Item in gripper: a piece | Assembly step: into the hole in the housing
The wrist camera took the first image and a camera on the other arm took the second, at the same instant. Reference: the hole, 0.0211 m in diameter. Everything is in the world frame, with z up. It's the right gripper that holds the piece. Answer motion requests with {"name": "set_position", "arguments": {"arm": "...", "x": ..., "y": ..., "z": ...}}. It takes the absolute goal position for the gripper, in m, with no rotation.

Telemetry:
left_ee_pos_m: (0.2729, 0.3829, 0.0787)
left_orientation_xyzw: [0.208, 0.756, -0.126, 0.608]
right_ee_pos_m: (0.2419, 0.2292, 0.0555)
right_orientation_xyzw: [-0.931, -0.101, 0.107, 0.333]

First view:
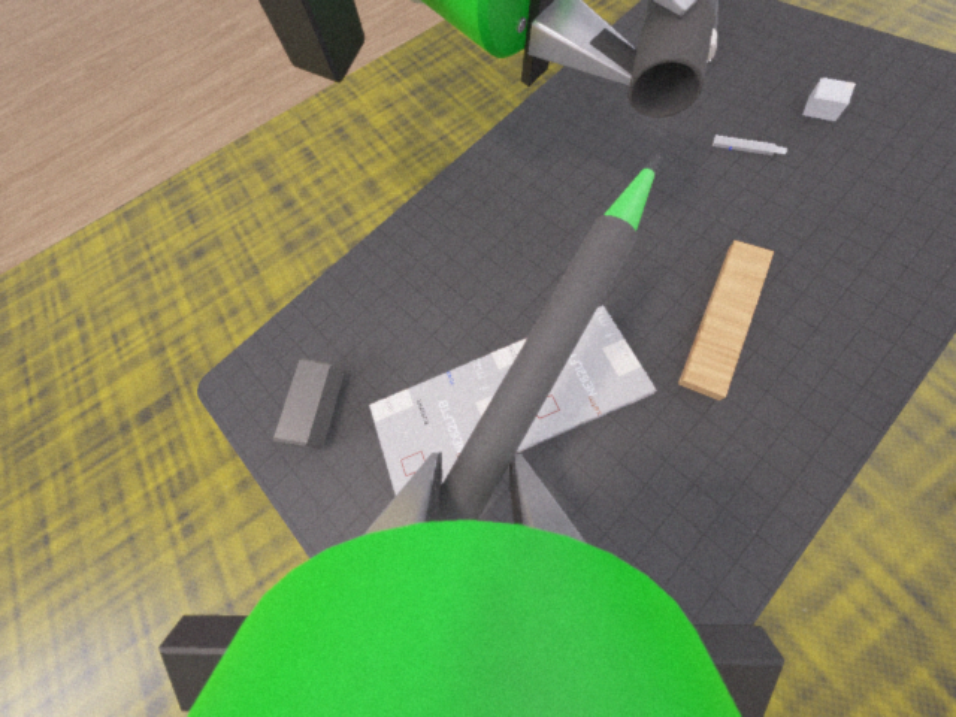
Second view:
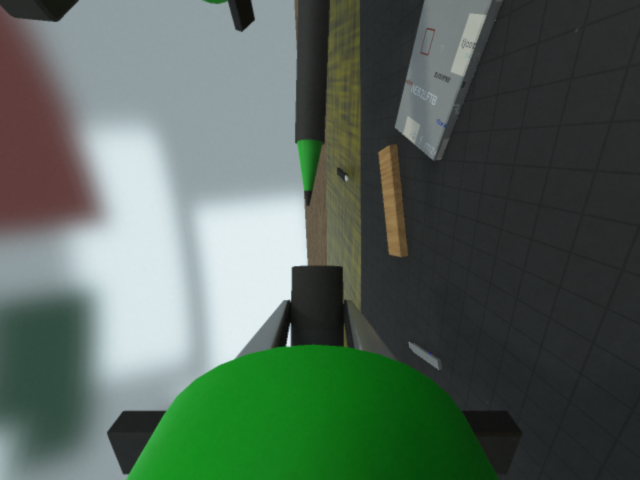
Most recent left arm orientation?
[0.208, 0.756, -0.126, 0.608]
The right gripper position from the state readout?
(0.2419, 0.2292, 0.0555)
